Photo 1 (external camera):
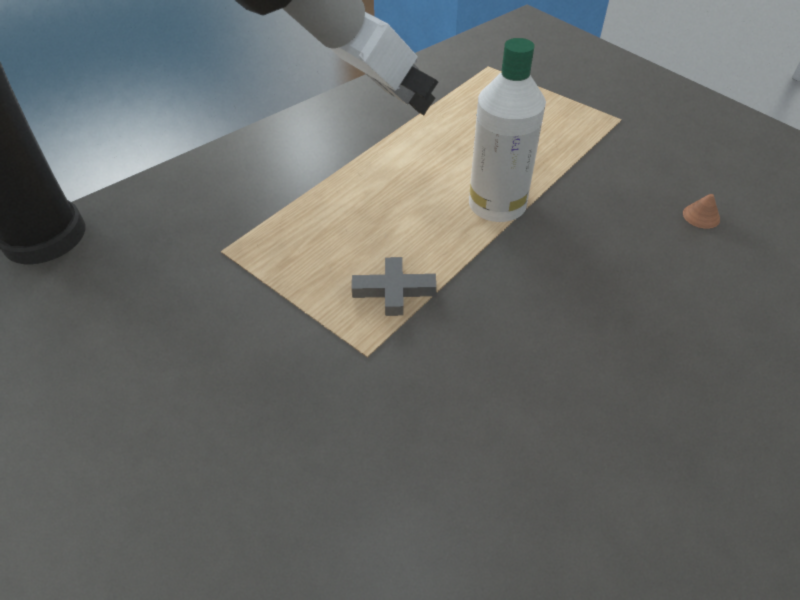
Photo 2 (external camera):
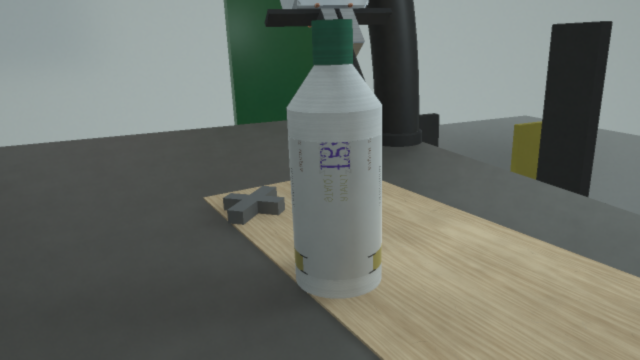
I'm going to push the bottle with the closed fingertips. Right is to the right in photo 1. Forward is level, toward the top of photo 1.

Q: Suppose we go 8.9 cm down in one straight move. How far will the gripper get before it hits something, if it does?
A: All the way
